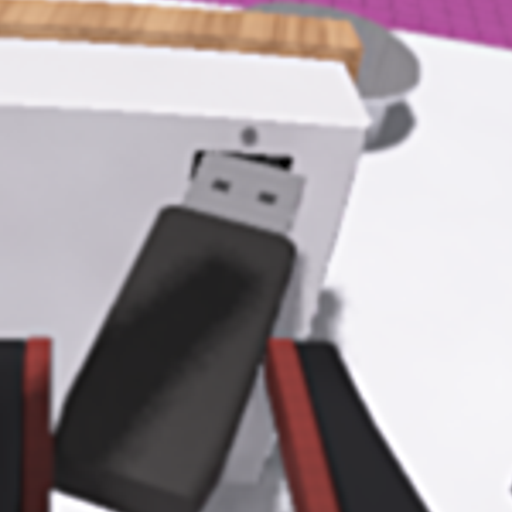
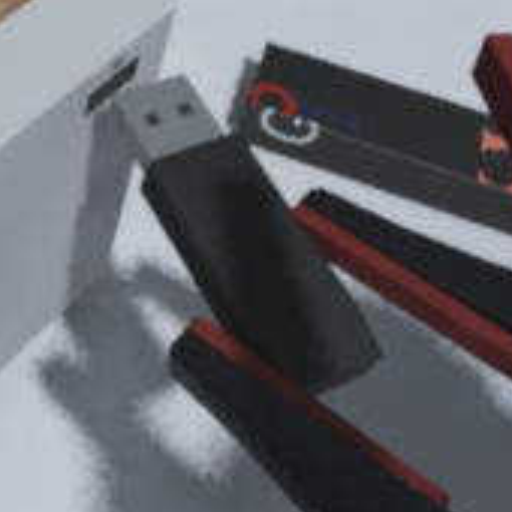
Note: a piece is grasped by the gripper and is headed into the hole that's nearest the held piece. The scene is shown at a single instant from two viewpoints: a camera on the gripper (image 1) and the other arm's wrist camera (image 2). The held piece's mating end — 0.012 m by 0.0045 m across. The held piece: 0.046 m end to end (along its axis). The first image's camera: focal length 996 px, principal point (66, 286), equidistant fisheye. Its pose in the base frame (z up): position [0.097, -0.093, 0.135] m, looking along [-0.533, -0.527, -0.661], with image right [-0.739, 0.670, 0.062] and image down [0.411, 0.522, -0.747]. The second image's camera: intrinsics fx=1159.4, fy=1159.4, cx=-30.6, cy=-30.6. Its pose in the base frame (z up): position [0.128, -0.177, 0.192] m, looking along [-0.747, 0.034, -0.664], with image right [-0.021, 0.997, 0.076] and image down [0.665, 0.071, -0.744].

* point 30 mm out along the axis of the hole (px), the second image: (287, 207)
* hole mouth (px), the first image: (241, 169)
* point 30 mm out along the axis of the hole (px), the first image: (283, 344)
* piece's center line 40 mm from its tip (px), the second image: (305, 341)
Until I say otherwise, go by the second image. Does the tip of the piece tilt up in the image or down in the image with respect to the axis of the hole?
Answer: up
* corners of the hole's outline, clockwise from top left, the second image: (88, 96), (140, 53), (134, 76), (83, 118)
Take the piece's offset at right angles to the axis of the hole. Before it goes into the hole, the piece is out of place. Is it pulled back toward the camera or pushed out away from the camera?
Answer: Pulled back
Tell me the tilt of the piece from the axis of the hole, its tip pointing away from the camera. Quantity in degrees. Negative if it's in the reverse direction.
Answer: 10
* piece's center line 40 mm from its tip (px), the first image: (140, 446)
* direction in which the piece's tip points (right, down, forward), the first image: [0.38, -0.67, 0.64]
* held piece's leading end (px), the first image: (254, 176)
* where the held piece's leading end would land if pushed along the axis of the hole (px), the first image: (247, 151)
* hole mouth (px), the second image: (112, 85)
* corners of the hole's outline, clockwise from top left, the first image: (194, 149), (294, 156), (286, 188), (189, 182)
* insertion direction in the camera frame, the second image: [-0.73, -0.50, 0.47]
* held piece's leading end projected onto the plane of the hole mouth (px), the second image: (115, 72)
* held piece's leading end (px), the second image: (145, 92)
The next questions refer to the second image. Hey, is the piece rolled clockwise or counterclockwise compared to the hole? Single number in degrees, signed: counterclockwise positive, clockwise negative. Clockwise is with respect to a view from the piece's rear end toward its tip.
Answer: 2
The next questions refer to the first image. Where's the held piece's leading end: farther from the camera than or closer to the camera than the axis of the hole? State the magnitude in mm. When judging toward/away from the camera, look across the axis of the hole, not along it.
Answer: closer, 2.4 mm
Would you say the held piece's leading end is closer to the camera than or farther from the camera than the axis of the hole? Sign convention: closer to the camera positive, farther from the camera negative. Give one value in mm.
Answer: 2.4
